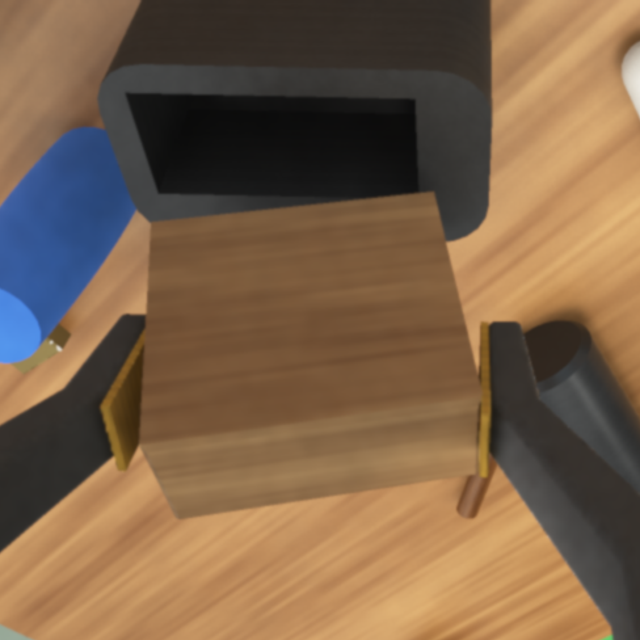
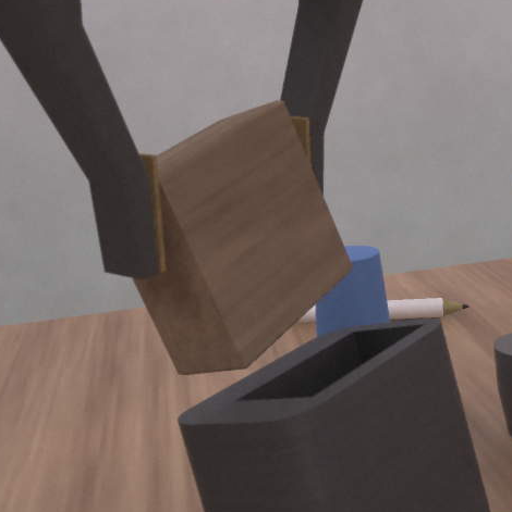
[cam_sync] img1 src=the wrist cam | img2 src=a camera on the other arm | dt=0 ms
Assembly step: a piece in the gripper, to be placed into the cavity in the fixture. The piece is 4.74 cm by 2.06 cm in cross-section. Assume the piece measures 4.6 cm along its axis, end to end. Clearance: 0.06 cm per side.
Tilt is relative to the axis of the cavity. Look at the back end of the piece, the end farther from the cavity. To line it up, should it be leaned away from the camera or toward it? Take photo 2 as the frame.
Away

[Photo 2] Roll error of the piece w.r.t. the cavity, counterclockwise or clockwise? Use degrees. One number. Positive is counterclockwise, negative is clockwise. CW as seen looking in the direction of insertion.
0

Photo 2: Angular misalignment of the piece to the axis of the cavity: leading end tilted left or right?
Right

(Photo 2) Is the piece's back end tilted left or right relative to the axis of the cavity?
Left

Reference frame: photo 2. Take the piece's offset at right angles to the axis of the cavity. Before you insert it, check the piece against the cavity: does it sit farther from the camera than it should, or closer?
Farther

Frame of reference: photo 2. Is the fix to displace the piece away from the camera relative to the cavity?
No

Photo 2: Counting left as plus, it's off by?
11.9 mm

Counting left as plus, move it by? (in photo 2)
-11.9 mm

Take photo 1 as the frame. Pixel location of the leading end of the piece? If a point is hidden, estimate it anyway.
(302, 246)

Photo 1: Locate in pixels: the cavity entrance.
(280, 148)

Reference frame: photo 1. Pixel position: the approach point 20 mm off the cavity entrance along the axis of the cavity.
(262, 225)

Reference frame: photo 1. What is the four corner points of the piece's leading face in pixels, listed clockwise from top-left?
(157, 221), (428, 192), (429, 268), (184, 297)

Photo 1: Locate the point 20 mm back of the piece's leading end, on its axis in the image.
(311, 331)

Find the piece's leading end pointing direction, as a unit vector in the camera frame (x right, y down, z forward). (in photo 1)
[-0.19, -0.77, 0.61]

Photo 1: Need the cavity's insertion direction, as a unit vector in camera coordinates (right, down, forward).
[0.00, -0.77, 0.64]

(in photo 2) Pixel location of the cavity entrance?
(335, 360)

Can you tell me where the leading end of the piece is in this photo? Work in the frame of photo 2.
(271, 321)

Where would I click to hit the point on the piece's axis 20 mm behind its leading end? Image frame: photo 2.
(237, 245)

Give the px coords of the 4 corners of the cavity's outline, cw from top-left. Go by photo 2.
(234, 401), (353, 331), (425, 324), (312, 397)

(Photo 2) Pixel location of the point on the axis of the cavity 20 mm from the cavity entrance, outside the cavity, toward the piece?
(312, 278)

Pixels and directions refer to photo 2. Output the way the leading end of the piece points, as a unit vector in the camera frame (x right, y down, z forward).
[0.39, 0.89, 0.23]

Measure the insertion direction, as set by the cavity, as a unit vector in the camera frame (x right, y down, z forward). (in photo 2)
[0.26, 0.96, 0.09]

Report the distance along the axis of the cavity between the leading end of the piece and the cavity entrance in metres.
0.0120 m

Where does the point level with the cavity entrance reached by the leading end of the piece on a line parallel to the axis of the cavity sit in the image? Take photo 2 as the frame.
(284, 369)

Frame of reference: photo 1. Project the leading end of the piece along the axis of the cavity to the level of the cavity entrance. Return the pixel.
(311, 202)
